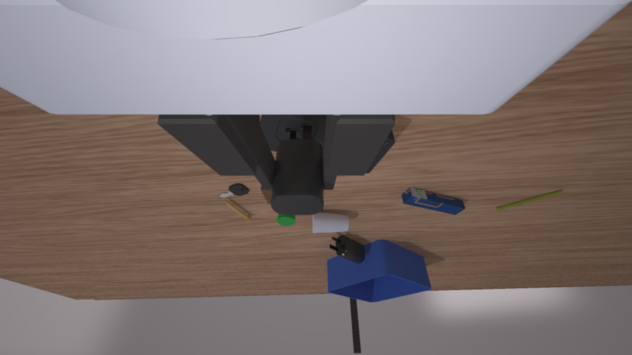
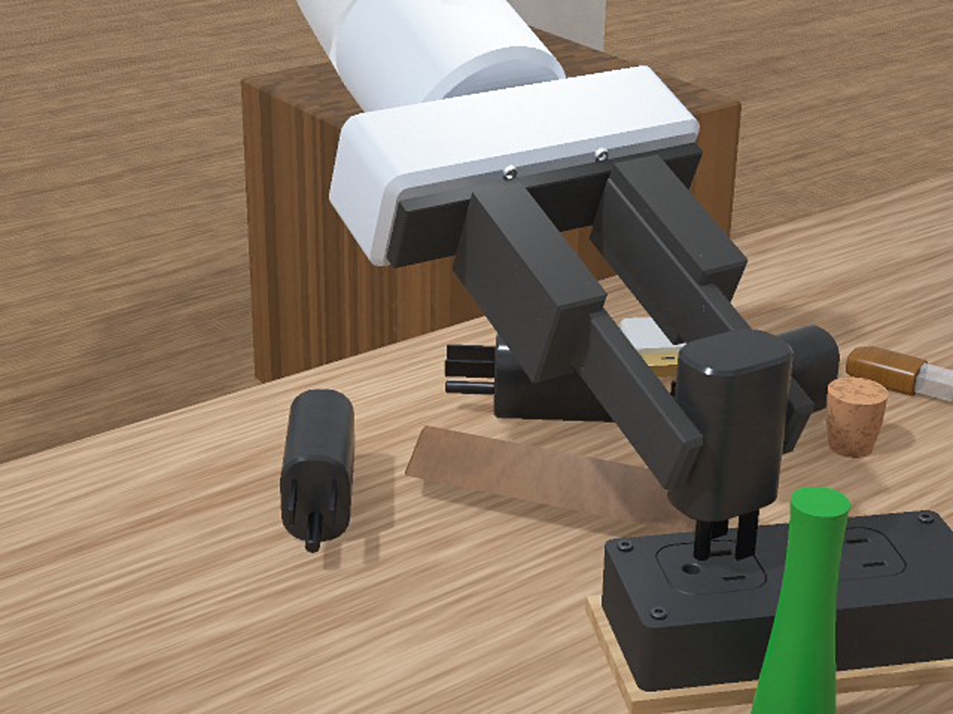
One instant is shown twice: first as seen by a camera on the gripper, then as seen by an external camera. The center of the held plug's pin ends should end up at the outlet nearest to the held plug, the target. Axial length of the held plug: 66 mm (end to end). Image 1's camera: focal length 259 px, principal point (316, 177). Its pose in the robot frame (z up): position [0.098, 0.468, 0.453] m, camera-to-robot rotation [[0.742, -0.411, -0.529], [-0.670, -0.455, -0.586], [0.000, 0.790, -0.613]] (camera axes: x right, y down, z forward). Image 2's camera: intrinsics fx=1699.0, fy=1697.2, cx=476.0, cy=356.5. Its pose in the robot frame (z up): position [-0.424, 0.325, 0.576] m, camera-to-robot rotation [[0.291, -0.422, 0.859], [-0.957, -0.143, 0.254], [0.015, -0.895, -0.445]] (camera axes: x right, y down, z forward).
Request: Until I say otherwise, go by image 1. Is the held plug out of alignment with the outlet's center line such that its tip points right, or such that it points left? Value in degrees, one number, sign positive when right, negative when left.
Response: 0

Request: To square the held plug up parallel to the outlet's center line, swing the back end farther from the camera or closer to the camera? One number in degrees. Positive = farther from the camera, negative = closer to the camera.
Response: 0

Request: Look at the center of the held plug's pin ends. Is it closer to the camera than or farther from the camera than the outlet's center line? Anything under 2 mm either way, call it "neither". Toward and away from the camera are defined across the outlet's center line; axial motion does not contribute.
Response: Closer

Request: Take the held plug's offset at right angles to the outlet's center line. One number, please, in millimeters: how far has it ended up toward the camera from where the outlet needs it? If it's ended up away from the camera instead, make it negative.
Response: +2.8 mm

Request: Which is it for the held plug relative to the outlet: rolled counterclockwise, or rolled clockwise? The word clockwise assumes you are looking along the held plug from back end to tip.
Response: Counterclockwise
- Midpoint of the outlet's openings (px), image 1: (296, 132)
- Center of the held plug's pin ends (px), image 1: (300, 132)
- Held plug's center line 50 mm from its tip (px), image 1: (298, 185)
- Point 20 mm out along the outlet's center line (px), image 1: (294, 151)
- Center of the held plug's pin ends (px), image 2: (717, 552)
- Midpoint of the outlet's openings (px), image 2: (710, 566)
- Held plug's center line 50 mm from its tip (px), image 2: (731, 401)
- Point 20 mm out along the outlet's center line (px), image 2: (716, 507)
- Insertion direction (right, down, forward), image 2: [-0.02, 0.90, 0.45]
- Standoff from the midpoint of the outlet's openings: 2.4 mm
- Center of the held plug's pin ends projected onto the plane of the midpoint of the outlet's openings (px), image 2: (716, 558)
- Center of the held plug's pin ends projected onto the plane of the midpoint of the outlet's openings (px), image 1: (301, 130)
